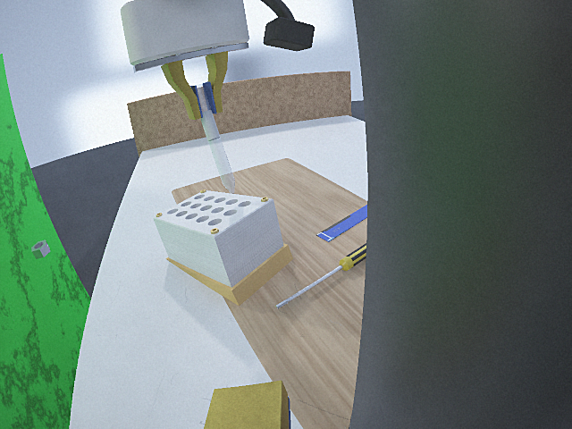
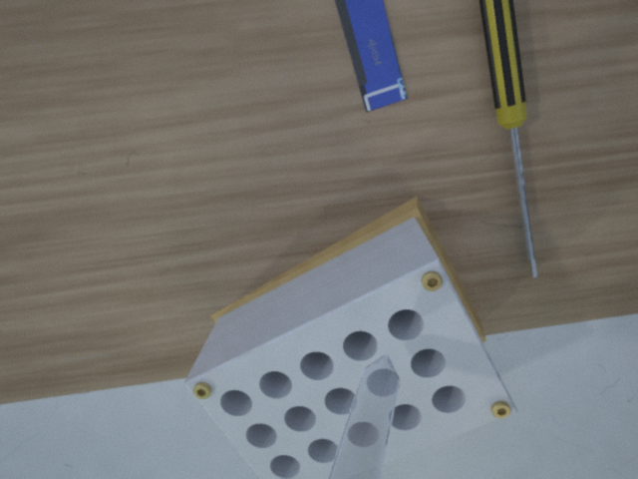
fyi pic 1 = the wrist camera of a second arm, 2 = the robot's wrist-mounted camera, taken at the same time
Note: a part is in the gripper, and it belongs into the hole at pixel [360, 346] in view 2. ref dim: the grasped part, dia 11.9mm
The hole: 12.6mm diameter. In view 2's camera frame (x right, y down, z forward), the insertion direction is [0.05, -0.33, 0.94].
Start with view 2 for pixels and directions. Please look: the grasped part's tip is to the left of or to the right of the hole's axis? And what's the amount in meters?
right, 0.0082 m

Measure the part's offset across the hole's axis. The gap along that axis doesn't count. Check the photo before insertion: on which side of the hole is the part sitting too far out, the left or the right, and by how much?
The right, 8.2 mm

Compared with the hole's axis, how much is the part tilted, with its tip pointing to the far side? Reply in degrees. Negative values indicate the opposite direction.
-0.4

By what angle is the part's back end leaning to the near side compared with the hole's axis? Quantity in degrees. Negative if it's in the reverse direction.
-0.4

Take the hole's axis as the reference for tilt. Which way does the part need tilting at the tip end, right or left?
Left
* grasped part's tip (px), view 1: (232,193)
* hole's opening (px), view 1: (231,201)
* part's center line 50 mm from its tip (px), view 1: (215,142)
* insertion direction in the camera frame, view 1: [0.19, 0.89, 0.42]
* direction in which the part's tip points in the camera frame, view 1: [0.31, 0.93, 0.19]
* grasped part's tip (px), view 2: (385,358)
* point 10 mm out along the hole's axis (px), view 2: (361,363)
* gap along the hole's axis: 0.0104 m
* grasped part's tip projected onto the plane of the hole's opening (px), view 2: (382,341)
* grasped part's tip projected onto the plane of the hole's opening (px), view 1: (235,203)

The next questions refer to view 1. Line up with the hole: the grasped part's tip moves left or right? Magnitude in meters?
left, 0.0033 m

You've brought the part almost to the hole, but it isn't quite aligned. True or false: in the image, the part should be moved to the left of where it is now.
True
